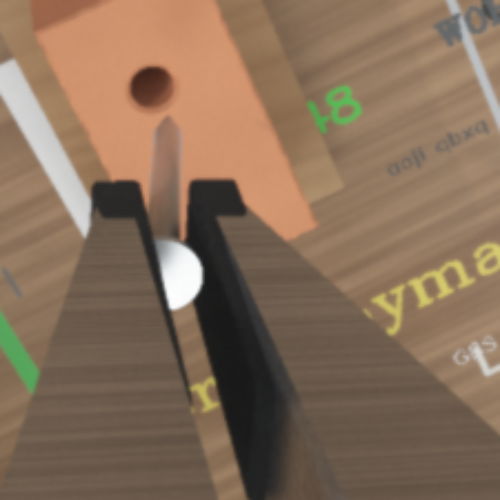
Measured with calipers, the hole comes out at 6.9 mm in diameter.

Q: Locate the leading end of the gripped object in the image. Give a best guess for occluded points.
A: (168, 117)
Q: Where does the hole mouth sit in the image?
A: (152, 89)
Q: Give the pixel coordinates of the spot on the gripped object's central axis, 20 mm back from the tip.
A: (165, 183)
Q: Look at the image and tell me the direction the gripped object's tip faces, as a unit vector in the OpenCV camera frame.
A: [0.02, -0.32, 0.95]
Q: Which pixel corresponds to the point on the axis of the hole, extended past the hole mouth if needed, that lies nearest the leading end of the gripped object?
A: (161, 117)
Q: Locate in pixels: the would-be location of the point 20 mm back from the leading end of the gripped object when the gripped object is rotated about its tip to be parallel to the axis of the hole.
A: (190, 183)
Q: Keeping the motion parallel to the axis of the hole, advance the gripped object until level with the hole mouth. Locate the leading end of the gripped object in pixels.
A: (159, 88)
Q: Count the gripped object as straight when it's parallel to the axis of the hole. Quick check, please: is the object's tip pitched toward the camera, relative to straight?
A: No
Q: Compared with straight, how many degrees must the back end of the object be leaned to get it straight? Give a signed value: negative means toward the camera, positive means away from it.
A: +3°
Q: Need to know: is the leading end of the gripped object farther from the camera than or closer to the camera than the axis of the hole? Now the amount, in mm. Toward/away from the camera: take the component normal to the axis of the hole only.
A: 0 mm
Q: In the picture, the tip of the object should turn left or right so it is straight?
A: left
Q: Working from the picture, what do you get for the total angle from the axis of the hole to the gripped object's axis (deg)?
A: 9
